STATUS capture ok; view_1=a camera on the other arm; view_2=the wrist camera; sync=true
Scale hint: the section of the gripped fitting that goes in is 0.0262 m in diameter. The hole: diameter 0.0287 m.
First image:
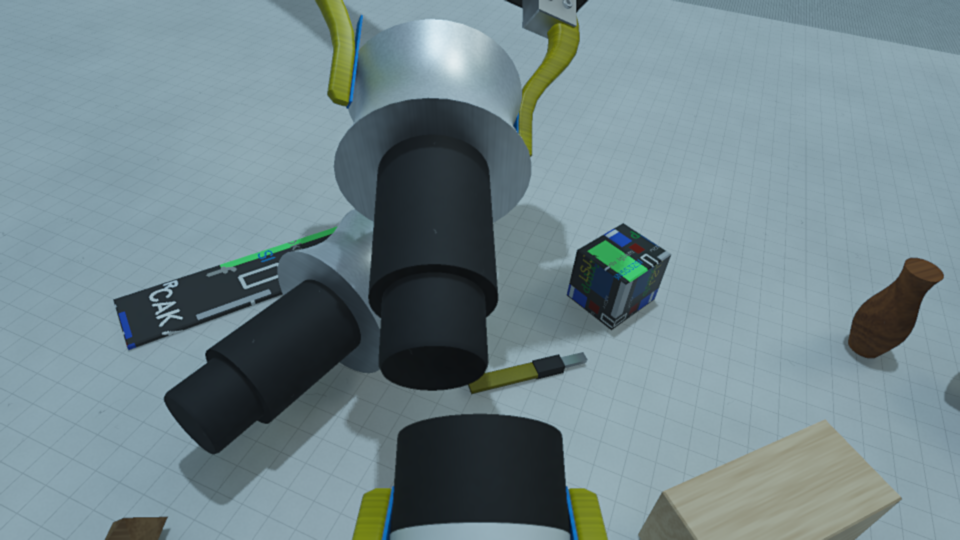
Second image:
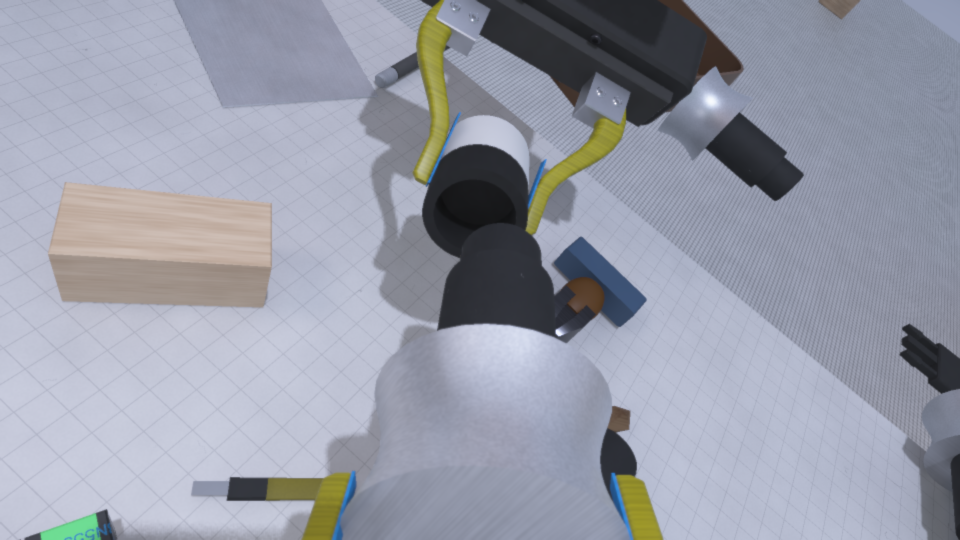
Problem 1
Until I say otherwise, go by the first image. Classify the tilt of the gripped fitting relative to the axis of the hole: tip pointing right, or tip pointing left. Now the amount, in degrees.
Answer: right, 2°
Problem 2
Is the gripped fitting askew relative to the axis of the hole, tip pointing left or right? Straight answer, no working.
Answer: right
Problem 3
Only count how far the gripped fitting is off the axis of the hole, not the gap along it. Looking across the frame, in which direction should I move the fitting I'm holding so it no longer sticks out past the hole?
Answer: To the right.
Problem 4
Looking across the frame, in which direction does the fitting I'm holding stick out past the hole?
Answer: To the left.
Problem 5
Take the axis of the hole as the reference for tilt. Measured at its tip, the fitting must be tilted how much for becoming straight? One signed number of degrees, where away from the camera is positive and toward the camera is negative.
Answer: +3°
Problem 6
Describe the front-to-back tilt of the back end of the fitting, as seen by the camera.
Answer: Leaning away from the camera
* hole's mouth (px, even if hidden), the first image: [479, 439]
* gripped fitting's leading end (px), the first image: [433, 369]
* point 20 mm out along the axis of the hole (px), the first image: [479, 356]
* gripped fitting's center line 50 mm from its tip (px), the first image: [433, 208]
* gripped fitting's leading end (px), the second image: [501, 254]
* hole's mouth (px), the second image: [474, 217]
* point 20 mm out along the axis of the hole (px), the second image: [469, 248]
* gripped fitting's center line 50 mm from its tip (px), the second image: [494, 371]
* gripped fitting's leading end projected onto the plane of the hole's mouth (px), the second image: [503, 228]
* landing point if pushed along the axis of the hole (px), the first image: [430, 438]
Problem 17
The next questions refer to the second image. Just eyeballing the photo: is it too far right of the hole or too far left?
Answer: It's too far right.
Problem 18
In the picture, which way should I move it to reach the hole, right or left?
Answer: left
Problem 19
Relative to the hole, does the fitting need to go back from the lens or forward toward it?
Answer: Forward toward the lens, 3.3 mm.
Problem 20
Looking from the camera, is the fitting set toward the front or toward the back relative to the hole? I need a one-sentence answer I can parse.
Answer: It is set toward the back.
